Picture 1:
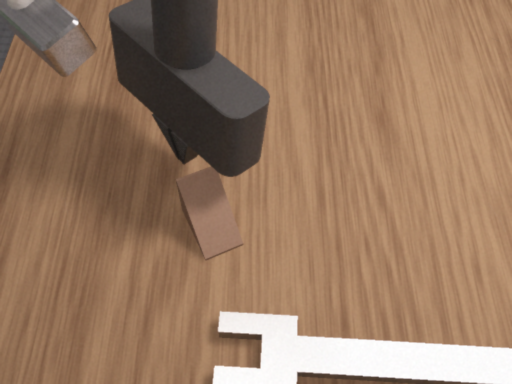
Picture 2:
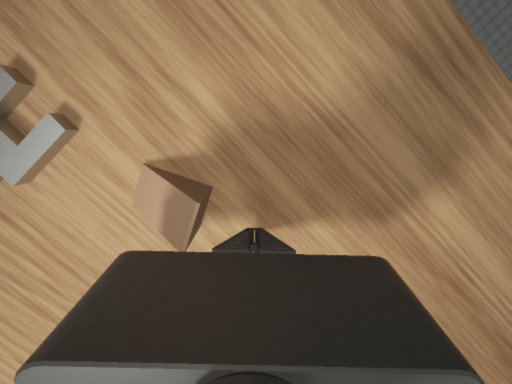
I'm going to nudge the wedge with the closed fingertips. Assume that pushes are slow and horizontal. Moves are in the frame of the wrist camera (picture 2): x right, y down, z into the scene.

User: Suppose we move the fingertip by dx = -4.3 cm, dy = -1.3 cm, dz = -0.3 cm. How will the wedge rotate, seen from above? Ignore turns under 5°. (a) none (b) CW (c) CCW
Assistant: b
